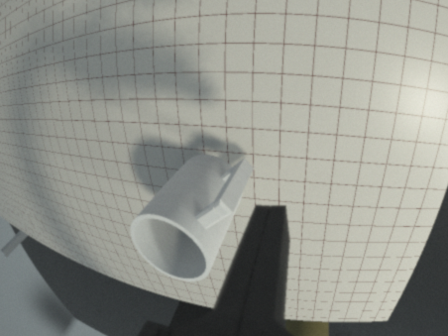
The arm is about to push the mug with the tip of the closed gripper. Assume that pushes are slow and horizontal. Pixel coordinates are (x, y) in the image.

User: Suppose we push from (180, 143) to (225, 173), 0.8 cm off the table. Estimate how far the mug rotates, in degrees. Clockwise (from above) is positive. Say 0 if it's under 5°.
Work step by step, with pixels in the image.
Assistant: In the image, it goes mostly right.
The center of mass is at (198, 206). Projected to the push's height, it's at (212, 186).
The push's line passes above the center of mass.
Pushing right, above the center of mass, turns it clockwise.
Answer: 42
